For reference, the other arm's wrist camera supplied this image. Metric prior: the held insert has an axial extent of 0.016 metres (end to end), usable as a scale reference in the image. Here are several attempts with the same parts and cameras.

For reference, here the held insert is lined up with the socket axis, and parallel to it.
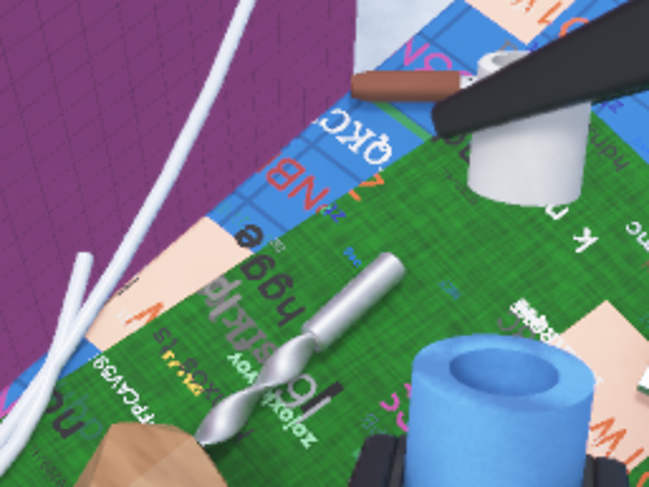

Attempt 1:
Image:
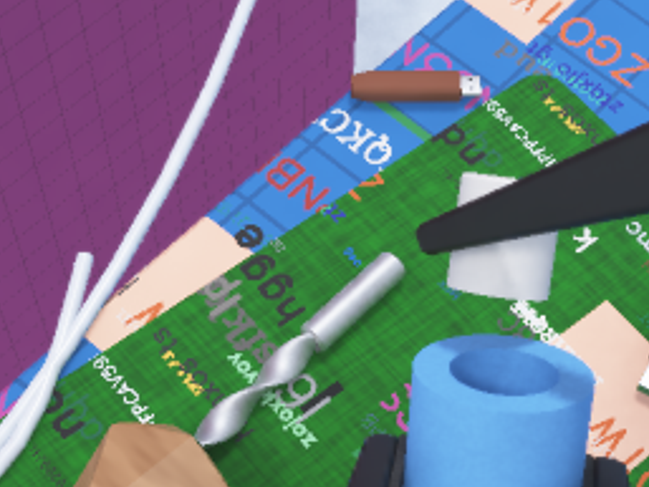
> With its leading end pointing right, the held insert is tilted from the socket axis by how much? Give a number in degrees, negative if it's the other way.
-2
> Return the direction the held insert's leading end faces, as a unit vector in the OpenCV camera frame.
[-0.14, 0.98, 0.13]
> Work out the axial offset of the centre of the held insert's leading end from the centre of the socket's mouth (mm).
6.1 mm

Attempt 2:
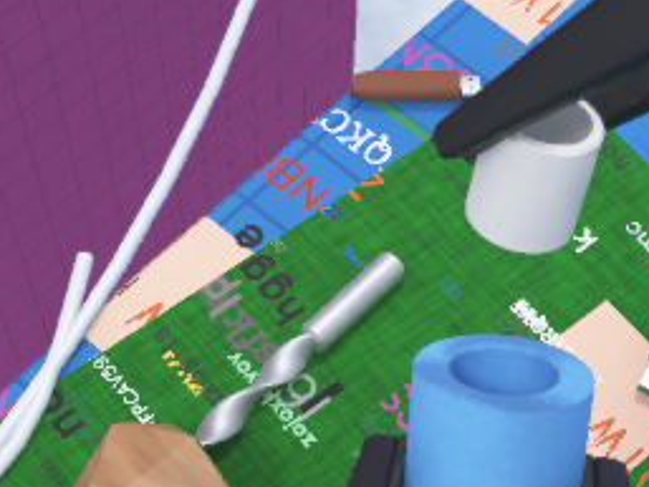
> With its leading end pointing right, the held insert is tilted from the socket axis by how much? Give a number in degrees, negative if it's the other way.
-8
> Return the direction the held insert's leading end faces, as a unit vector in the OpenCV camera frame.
[-0.21, 0.71, 0.67]
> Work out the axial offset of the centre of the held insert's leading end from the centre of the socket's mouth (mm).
21.3 mm

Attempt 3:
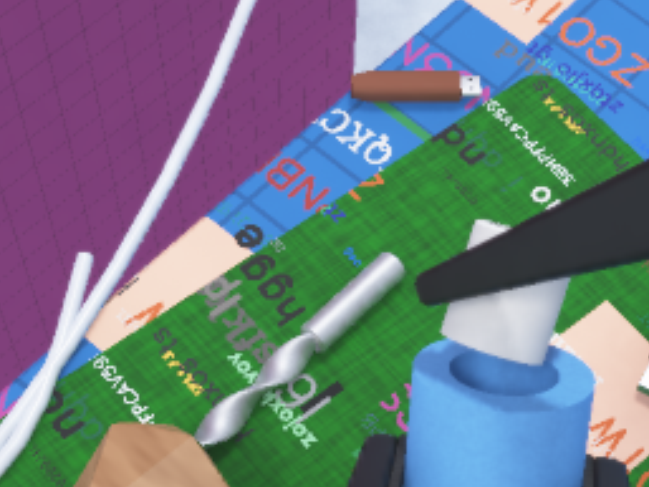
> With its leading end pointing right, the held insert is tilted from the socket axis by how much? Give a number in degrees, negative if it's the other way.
-12
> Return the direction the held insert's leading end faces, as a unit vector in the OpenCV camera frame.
[-0.30, 0.95, 0.12]
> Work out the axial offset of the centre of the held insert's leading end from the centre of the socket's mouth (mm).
2.6 mm
